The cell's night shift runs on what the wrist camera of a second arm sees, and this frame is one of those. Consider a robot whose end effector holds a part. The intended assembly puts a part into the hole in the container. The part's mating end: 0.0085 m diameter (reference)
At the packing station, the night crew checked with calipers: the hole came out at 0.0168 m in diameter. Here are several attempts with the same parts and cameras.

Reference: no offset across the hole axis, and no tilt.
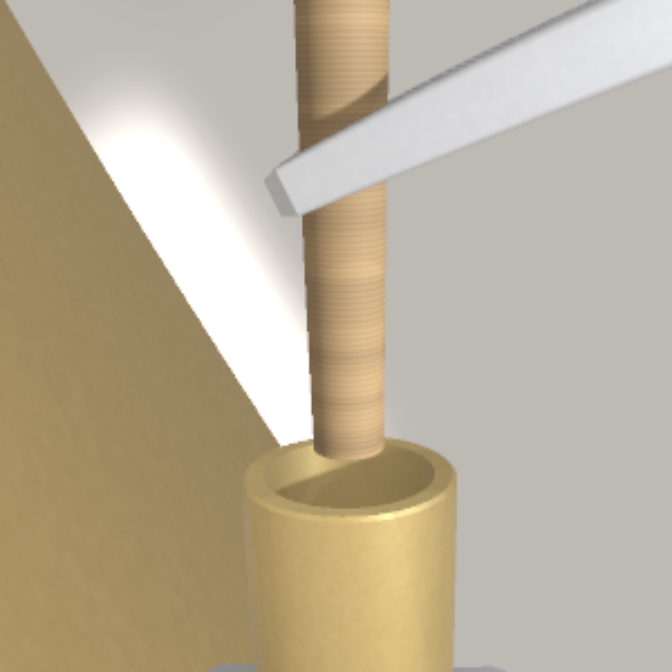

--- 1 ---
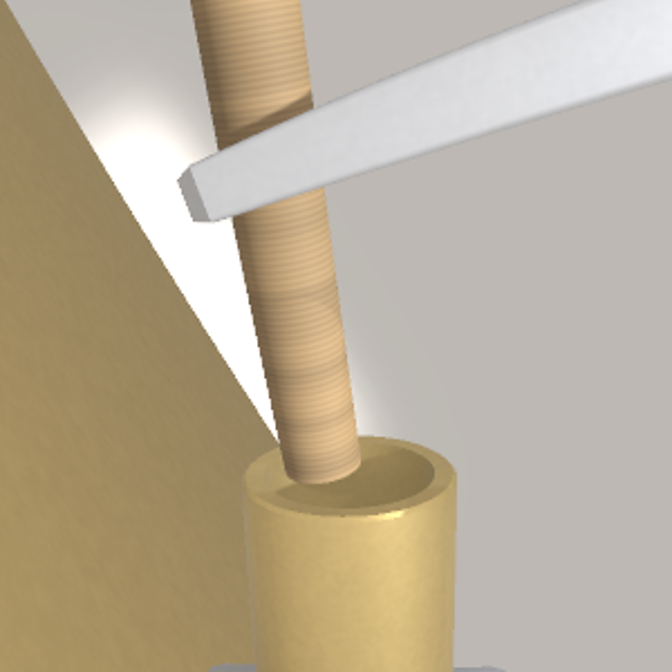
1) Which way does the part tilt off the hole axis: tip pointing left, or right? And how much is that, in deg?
Right, 7.4°
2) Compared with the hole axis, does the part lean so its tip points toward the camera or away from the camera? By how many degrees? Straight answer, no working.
Away, 4.8°
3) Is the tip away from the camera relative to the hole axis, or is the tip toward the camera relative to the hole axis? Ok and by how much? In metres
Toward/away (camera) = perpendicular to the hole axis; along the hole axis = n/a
Toward, 0.0086 m
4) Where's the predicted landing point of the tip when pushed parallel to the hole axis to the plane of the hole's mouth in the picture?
(324, 509)
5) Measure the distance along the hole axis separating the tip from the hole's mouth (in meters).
0.0044 m

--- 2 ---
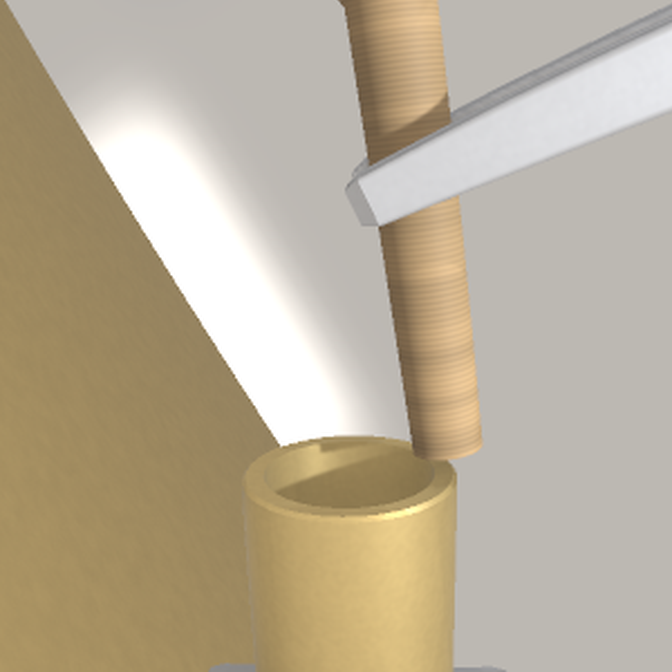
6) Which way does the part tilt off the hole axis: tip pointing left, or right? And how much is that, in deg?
Right, 7.1°
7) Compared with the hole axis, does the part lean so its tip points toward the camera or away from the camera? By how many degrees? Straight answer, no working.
Toward, 2.4°
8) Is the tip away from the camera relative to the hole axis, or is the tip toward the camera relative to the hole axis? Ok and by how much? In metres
Away, 0.0002 m
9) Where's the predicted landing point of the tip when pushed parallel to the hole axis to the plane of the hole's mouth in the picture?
(447, 471)
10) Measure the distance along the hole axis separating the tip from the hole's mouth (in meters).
0.0024 m

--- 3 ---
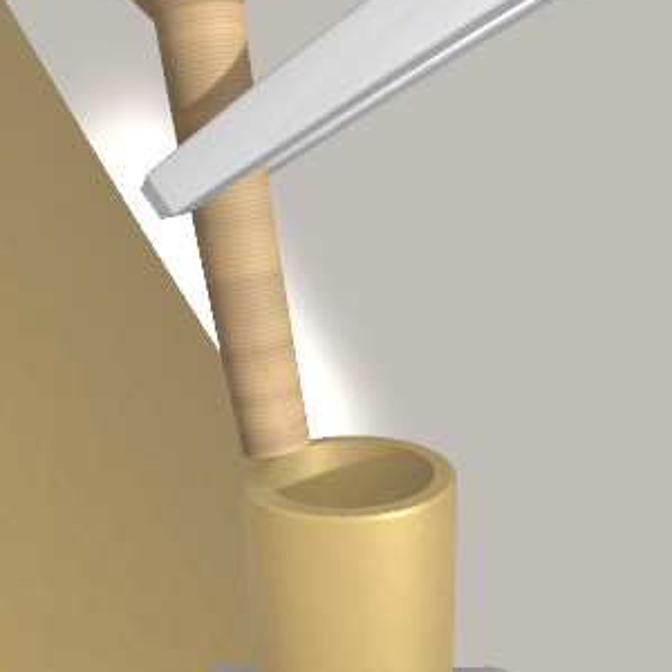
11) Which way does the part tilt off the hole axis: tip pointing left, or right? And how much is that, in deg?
Right, 8.7°
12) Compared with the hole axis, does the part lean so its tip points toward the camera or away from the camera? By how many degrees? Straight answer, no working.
Toward, 7.1°
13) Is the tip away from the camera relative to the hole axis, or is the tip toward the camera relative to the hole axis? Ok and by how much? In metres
Away, 0.0012 m
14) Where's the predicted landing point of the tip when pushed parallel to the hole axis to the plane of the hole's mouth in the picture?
(278, 470)
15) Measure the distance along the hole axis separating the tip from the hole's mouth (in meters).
0.0024 m

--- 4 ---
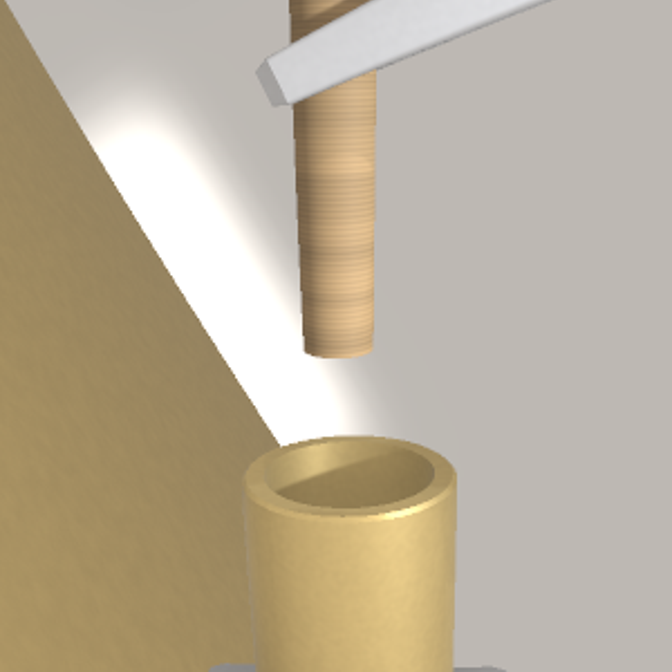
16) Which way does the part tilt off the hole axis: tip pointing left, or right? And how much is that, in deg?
0.0°
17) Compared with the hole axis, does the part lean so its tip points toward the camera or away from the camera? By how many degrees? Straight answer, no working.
0.0°
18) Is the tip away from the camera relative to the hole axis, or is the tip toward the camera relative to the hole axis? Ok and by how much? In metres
Away, 0.0034 m
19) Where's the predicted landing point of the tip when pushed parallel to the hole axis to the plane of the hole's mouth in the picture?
(341, 459)
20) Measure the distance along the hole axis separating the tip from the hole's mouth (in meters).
0.0116 m
